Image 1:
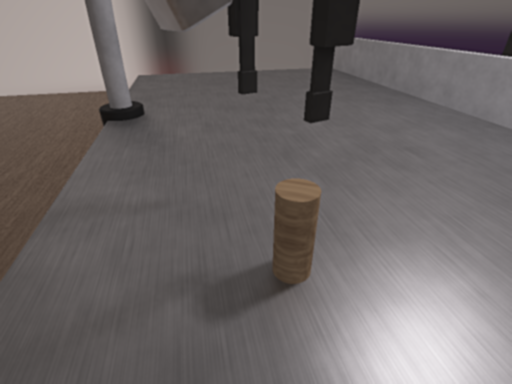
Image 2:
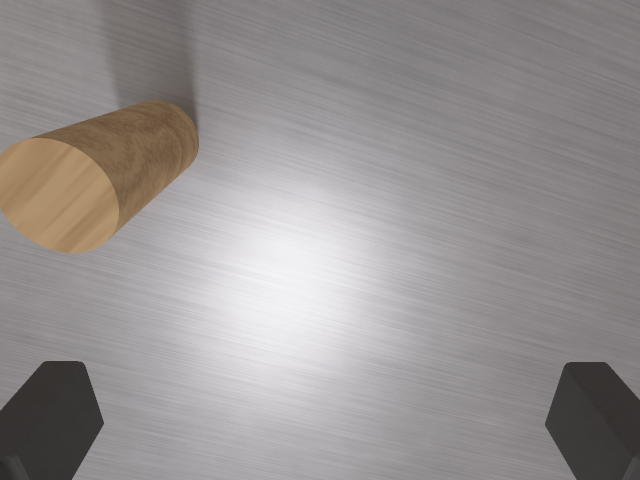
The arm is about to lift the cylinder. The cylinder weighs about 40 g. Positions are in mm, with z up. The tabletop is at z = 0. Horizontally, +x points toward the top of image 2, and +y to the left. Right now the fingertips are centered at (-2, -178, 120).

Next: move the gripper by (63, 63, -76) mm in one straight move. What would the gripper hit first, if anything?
The cylinder
